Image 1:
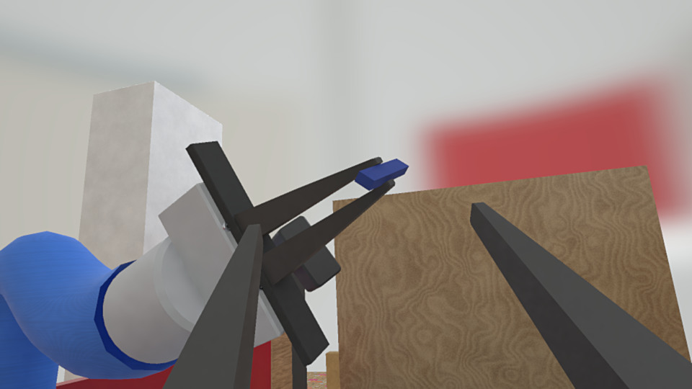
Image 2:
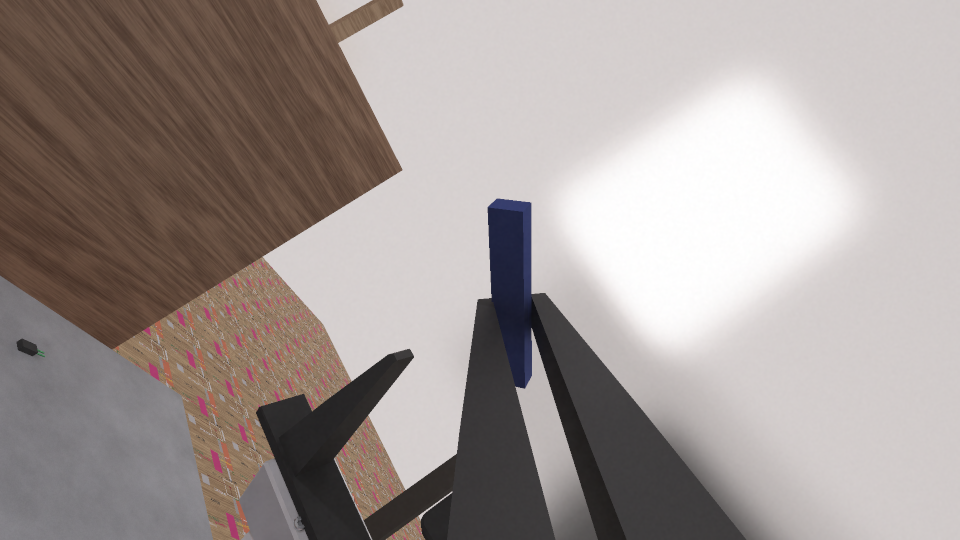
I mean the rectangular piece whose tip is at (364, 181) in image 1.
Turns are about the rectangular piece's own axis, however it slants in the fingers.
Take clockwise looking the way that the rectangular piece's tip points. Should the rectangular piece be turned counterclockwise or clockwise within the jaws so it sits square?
Counterclockwise

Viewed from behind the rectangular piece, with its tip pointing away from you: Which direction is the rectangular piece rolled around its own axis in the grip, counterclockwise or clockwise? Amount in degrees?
30 deg clockwise

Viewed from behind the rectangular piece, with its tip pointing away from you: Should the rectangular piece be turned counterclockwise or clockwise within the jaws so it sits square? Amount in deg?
30 deg counterclockwise

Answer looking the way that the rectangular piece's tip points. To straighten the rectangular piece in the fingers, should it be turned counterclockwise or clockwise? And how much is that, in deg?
30 deg counterclockwise

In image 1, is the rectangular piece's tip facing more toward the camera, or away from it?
Toward
